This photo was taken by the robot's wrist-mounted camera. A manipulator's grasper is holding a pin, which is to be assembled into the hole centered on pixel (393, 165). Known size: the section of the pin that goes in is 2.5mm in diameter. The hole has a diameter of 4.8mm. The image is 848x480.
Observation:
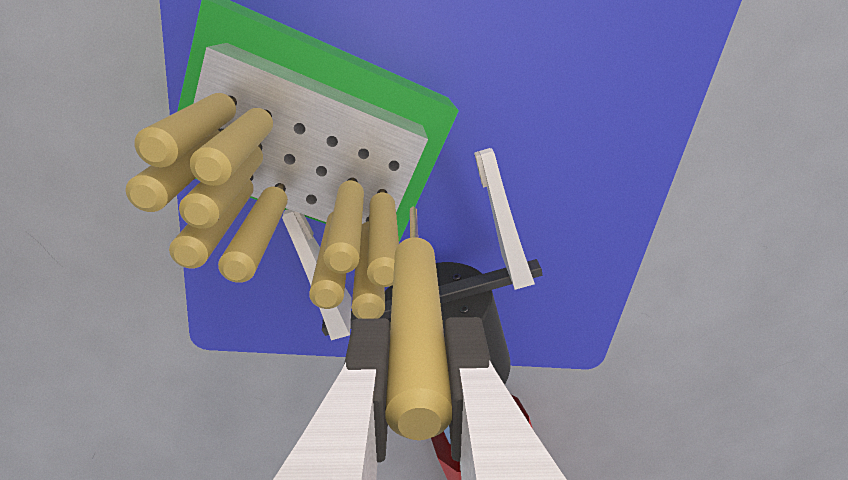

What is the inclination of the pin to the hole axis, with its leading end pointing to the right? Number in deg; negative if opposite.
+3
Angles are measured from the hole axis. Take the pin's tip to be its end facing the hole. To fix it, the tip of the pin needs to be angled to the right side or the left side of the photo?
It needs to be angled to the left side.
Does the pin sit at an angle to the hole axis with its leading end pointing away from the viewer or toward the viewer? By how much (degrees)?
Away, 2°
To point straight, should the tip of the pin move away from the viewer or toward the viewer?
toward
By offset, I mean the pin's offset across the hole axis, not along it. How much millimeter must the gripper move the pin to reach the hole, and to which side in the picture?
5 mm to the left
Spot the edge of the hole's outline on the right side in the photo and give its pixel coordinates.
(399, 164)
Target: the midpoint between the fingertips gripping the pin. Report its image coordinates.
(417, 346)
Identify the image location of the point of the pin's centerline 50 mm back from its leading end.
(415, 277)
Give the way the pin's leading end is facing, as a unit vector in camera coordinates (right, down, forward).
[-0.03, -0.41, 0.91]
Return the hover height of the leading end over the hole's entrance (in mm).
48 mm
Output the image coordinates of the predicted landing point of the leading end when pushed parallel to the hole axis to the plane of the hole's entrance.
(405, 165)
